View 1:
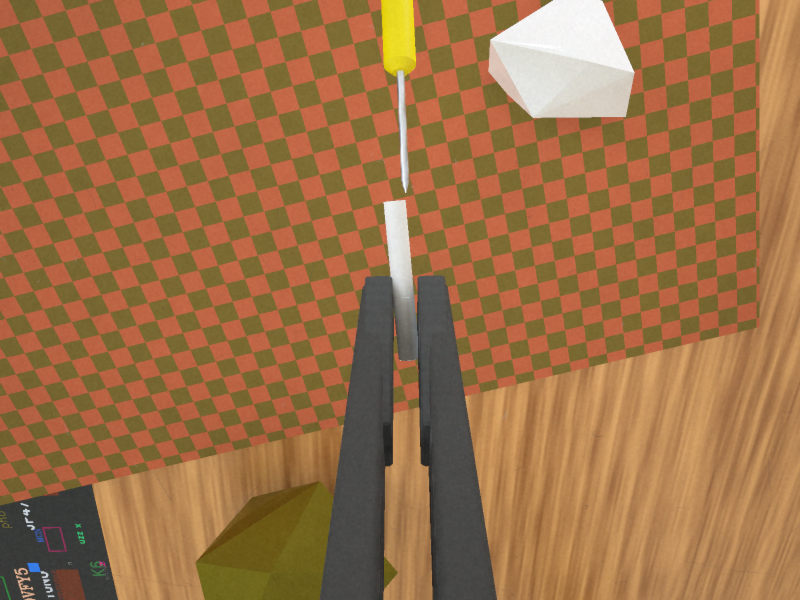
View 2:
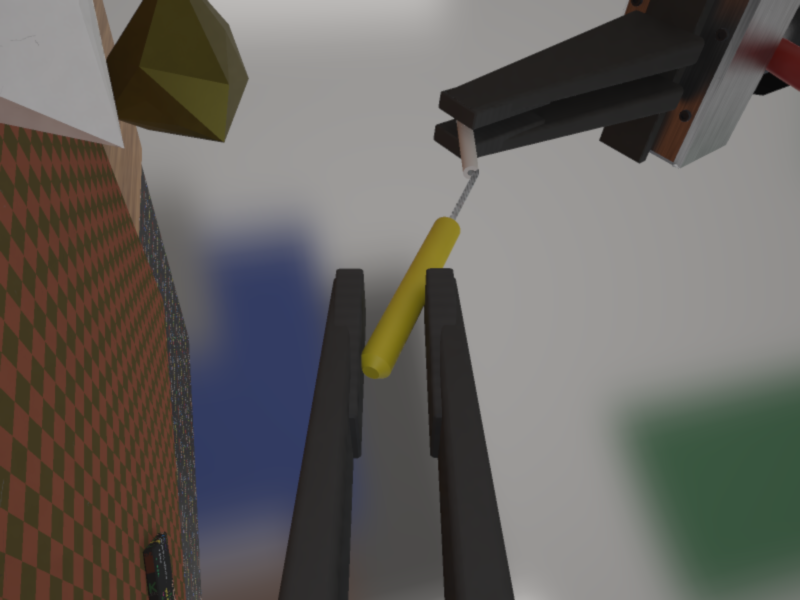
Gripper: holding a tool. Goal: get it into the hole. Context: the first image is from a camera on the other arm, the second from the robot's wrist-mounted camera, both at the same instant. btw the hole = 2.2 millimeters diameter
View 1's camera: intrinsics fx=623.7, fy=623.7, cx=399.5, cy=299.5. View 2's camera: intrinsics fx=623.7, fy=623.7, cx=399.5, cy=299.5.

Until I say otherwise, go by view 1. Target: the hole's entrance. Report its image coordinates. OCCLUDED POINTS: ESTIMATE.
[394, 201]
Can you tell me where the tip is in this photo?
[405, 192]
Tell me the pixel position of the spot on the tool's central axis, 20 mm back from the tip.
[401, 108]
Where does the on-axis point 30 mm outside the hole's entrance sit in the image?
[381, 57]
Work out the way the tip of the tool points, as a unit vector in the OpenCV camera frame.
[0.04, 0.98, -0.21]
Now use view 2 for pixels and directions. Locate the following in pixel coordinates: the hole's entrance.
[471, 172]
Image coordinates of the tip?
[478, 169]
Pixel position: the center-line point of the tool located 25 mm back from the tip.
[453, 216]
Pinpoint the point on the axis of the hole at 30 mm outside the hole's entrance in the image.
[480, 242]
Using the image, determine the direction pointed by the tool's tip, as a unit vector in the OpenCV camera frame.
[0.35, -0.65, 0.68]
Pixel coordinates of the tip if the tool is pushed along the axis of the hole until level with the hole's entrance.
[477, 166]
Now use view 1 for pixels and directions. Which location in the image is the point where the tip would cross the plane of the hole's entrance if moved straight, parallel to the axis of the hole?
[406, 199]
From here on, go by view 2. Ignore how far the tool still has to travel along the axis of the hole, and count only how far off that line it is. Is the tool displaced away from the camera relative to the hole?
No
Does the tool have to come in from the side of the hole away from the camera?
No
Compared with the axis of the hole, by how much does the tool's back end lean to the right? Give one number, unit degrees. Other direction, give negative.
-20
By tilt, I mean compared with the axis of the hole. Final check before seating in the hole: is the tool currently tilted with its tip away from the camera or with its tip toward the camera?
It is tilted with its tip 9° away from the camera.
